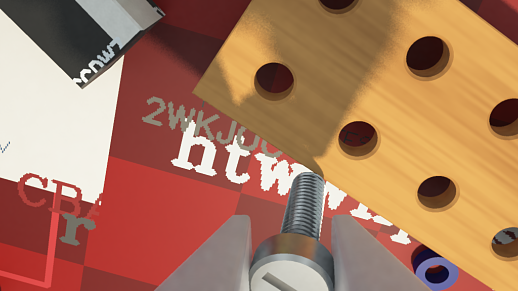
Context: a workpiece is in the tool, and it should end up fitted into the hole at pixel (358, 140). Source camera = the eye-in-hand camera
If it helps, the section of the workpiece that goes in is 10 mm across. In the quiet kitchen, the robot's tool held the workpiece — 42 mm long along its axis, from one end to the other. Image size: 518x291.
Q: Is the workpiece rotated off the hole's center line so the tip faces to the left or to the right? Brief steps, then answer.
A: Tip at [309, 185]
30 mm back along its center line: [296, 255]
If it were straight, that would be at [309, 247]
The difference has a component of 14.1 px to the left
At about 4.28 px/mm, that's 14.1 / 4.28 = 3.3 mm
Its back end leans asin(3.3 / 30) = 6° that way, so its tip points to the right
So: Right
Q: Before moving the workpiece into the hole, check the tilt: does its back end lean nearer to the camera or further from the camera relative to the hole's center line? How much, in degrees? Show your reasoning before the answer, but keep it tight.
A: Tip at [309, 185]
30 mm back along its center line: [296, 255]
If it were straight, that would be at [309, 247]
The difference has a component of 7.3 px further from the camera
At about 3.55 px/mm, that's 7.3 / 3.55 = 2.1 mm
Its back end leans asin(2.1 / 30) = 4° that way, so its tip points nearer to the camera
So: Further, 4°
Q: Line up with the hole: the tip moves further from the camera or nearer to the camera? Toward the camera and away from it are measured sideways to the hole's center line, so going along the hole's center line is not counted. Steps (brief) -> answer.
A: Tip at [309, 185], hole at [358, 140]
Gap along the axis ≈ 2.4 mm
Pushed straight in, it lands at [309, 181]
Its miss has a component of 36.9 px further from the camera
Scale that way ≈ 3.17 px/mm
Offset = 36.9 / 3.17 = 11.6 mm
So: Nearer
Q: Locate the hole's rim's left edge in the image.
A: [338, 142]
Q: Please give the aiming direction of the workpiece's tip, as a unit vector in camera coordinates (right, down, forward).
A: [0.19, -0.48, 0.86]
